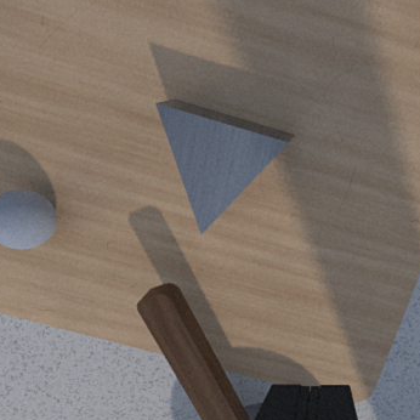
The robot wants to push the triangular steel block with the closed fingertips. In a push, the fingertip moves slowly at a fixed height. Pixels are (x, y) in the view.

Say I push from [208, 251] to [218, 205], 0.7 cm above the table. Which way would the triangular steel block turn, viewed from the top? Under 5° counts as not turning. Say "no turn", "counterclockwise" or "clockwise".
no turn
